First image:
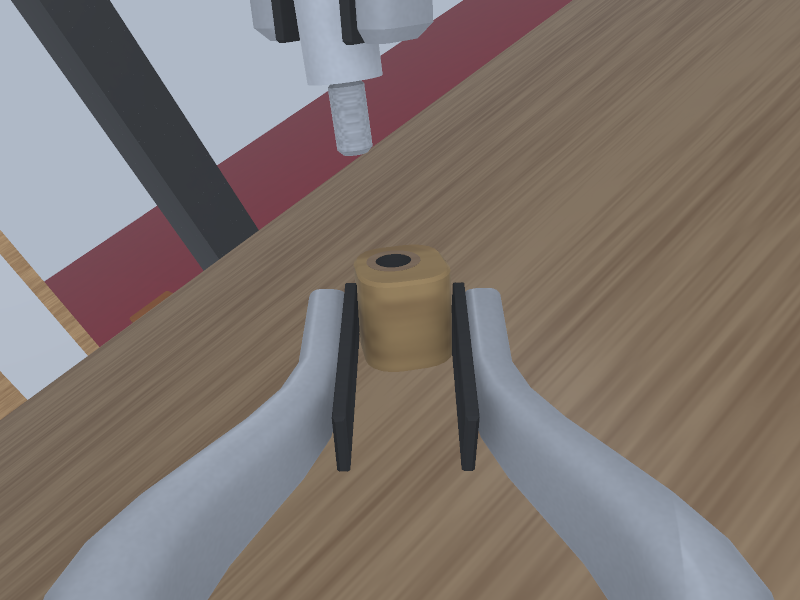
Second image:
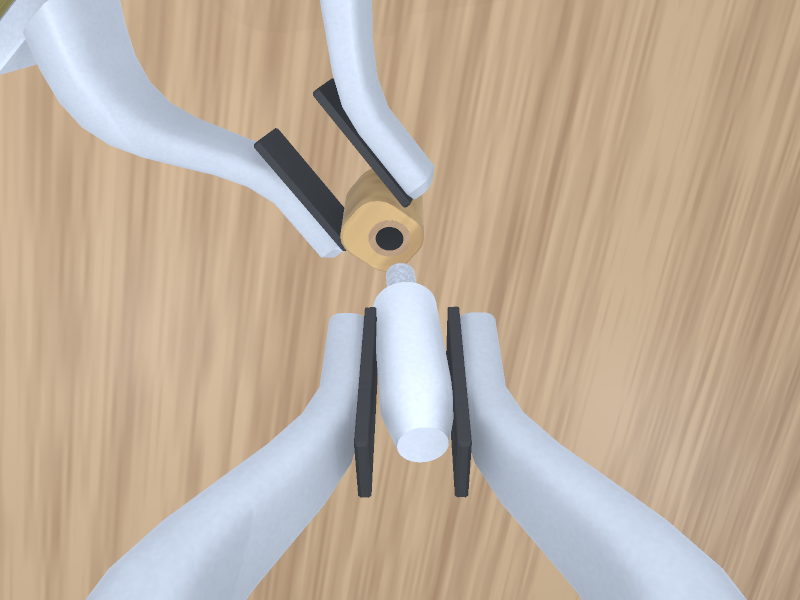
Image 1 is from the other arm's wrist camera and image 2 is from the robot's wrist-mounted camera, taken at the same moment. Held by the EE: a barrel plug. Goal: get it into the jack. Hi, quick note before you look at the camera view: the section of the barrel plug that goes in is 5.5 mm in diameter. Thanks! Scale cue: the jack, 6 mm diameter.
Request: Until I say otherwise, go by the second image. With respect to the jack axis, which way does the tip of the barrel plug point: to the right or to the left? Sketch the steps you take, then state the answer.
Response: Tip at [400, 272]
30 mm back along its center line: [414, 381]
If it were straight, that would be at [398, 382]
The difference has a component of 16.4 px to the right
At about 6.41 px/mm, that's 16.4 / 6.41 = 2.6 mm
Its rear end leans asin(2.6 / 30) = 5° that way, so its tip points to the left
=> Left
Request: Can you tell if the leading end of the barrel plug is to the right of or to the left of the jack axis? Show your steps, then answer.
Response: Tip at [400, 272], jack at [389, 238]
Gap along the axis ≈ 19.0 mm
Pushed straight in, it lands at [400, 221]
Its miss has a component of 10.9 px to the right
Scale that way ≈ 4.68 px/mm
Offset = 10.9 / 4.68 = 2.3 mm
=> Right
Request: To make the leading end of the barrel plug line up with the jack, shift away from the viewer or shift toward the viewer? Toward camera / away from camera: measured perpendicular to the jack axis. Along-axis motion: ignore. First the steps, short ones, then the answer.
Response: The second image: tip at [400, 272], jack at [389, 238]
The first image: tip at [355, 153], jack at [393, 260]
Let g be the gap along the axis, d the offset away from the second image's camera, and s the offset to the right in the second image
s ≈ 2.3 mm
In the second image it looks 6.3 mm out along the axis: 0.53 g + 0.85 d - 0.01 s = 6.3
In the first image it looks 17.0 mm out along the axis: 0.92 g + 0.27 d + 0.27 s = 17.0
Solving: g = 19.1 mm, d = -4.5 mm
=> Away
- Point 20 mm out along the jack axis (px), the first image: [385, 142]
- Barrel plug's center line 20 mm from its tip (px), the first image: [335, 14]
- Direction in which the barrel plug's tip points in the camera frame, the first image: [0.12, 0.92, 0.38]
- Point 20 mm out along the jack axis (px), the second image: [387, 294]
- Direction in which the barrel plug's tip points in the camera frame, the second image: [-0.08, -0.60, 0.80]
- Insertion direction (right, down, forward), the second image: [0.01, -0.60, 0.80]
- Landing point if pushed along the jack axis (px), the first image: [365, 266]
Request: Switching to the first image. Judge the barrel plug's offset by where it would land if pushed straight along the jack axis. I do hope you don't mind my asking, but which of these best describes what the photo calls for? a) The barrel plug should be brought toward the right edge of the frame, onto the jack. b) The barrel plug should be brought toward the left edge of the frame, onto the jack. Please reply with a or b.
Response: a
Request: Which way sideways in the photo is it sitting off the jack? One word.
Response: left
